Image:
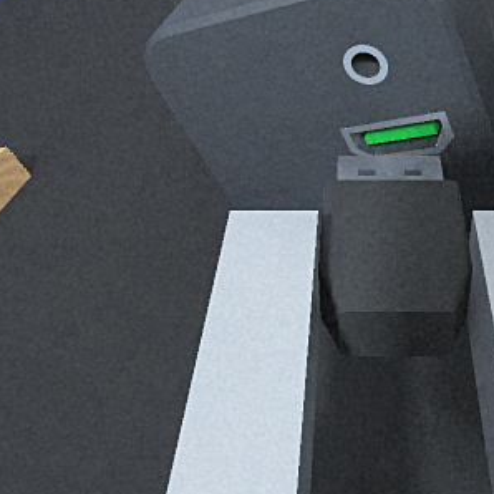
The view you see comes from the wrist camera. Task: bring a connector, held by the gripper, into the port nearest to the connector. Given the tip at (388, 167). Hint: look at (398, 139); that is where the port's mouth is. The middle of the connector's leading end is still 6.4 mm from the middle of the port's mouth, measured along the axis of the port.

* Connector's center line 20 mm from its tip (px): (393, 267)
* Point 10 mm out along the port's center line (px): (382, 184)
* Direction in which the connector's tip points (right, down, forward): [0.00, -0.61, 0.79]
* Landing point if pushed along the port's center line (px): (398, 139)
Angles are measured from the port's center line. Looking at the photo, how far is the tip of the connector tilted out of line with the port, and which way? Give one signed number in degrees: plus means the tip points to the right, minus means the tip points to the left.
-13.1°
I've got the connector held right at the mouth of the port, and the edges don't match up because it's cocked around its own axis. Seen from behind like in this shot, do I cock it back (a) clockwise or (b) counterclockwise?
b
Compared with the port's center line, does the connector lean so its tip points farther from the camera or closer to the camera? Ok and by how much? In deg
9.5 degrees farther
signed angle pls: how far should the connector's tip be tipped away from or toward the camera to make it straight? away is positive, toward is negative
-9.5°
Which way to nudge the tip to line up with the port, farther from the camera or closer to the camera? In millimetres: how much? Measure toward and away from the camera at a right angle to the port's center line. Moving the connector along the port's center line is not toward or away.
0 mm
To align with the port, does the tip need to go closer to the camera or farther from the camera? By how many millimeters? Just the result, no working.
0 mm
